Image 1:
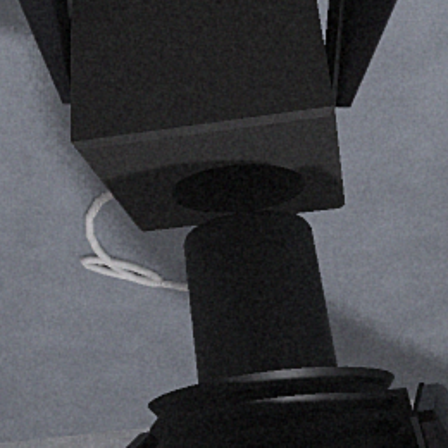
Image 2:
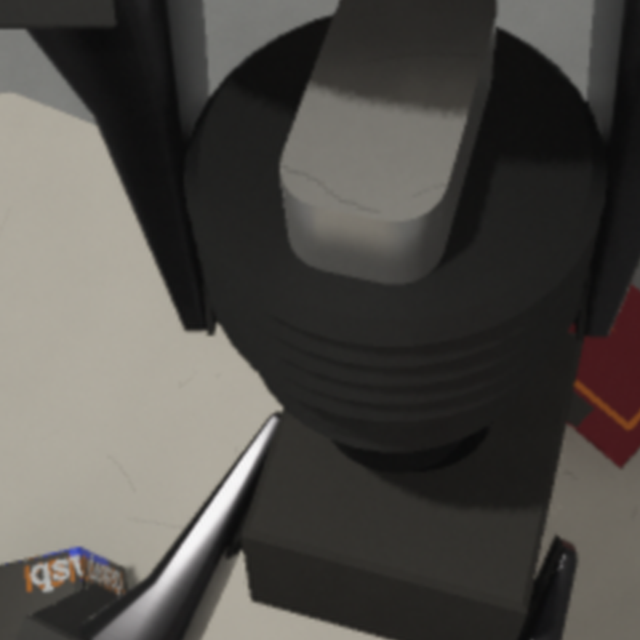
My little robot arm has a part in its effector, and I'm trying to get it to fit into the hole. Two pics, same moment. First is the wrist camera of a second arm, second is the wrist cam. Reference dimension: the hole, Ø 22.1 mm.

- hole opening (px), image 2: [415, 396]
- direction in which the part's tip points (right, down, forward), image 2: [0.06, 0.53, 0.85]
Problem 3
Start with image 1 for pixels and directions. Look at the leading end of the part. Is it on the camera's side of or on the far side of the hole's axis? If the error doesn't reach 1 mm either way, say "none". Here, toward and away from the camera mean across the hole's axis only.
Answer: camera's side
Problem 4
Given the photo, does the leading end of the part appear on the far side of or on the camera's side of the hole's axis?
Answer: camera's side
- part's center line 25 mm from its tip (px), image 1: [272, 409]
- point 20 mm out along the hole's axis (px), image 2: [423, 322]
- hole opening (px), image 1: [238, 190]
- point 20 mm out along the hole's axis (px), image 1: [250, 315]
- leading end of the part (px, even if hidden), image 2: [395, 406]
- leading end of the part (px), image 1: [246, 232]
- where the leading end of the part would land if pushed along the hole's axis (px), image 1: [240, 174]
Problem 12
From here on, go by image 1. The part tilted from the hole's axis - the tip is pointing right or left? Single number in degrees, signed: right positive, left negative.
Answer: -2
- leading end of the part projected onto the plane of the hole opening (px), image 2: [393, 437]
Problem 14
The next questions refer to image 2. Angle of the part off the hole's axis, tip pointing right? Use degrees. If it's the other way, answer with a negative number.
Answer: 3
